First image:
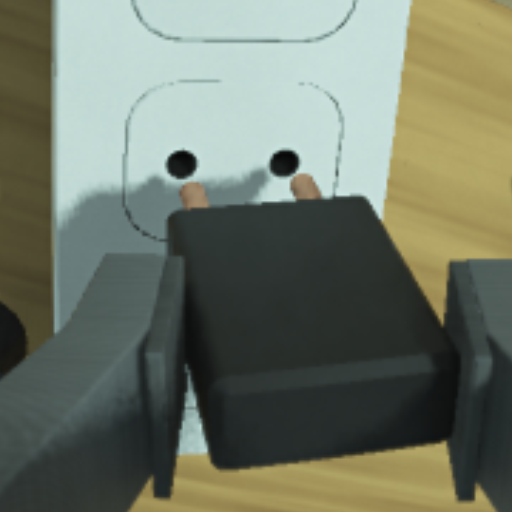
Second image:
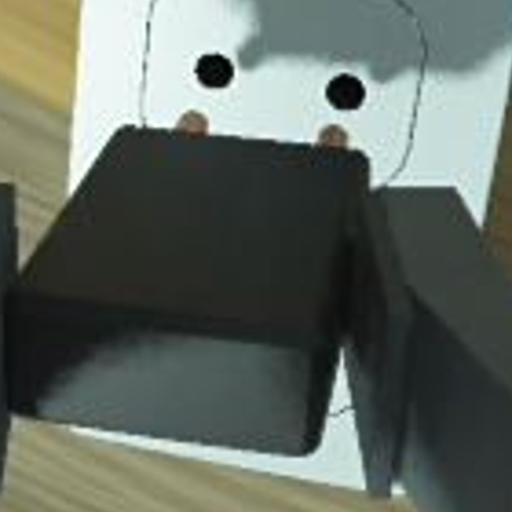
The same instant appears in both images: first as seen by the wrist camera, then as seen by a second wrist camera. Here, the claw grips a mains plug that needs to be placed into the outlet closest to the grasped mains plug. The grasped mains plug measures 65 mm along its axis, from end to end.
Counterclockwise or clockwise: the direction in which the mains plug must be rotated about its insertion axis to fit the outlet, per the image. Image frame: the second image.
clockwise
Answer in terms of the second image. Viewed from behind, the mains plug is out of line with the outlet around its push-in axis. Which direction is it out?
Counterclockwise
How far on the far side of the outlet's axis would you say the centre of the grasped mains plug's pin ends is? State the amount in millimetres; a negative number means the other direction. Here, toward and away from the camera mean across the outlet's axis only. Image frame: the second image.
2
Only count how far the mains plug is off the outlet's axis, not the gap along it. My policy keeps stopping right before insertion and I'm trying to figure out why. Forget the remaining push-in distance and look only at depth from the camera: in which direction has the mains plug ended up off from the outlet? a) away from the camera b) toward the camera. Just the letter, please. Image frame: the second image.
a
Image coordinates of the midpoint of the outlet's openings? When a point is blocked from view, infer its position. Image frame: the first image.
[233, 164]
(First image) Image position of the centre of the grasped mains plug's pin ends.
[247, 187]
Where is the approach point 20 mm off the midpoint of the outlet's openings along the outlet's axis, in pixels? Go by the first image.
[253, 214]
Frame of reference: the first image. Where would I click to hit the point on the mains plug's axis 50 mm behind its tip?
[313, 352]
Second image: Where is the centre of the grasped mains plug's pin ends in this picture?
[263, 131]
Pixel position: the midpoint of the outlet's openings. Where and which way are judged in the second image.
[279, 82]
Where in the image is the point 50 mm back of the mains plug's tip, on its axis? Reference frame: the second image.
[187, 310]
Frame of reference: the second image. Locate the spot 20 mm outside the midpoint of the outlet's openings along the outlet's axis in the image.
[257, 134]
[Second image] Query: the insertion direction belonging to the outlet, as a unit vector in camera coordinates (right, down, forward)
[0.22, -0.32, 0.92]
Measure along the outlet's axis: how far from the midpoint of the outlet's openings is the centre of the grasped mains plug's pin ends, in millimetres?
14 mm
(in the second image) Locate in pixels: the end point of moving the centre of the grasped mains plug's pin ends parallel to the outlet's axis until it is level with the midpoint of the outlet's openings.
[278, 95]
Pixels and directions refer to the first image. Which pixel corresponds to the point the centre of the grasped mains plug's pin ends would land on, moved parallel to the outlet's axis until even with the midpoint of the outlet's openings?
[233, 153]
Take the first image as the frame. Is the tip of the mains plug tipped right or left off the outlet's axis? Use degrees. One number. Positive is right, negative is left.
0
